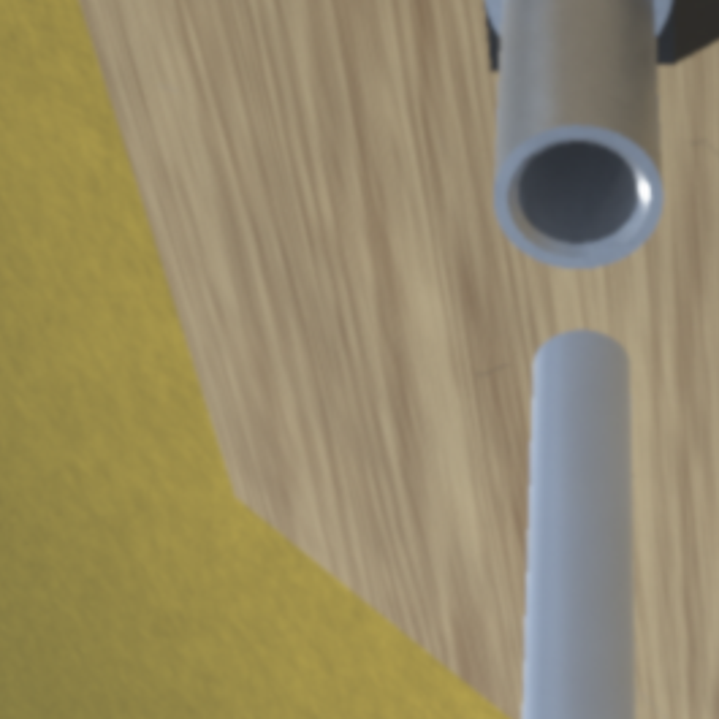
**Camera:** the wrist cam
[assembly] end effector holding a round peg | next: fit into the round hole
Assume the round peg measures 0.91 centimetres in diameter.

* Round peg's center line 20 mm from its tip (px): (581, 524)
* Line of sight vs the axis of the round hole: 36°
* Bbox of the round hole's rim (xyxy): [517, 147, 638, 249]
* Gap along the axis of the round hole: 12.4 mm
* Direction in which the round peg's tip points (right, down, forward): [0.01, -0.79, 0.61]
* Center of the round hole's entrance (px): (578, 199)
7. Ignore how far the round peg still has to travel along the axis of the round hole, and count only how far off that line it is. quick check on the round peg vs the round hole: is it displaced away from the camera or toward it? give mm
away from the camera, 9.6 mm
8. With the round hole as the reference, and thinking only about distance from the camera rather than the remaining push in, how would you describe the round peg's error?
Further from the camera than the target
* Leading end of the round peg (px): (582, 367)
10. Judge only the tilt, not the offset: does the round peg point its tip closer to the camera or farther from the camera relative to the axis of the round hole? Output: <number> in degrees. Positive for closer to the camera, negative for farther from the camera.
1
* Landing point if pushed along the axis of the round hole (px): (582, 283)
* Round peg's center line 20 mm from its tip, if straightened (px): (582, 521)
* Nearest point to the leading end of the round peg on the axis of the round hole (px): (578, 284)
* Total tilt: 1°
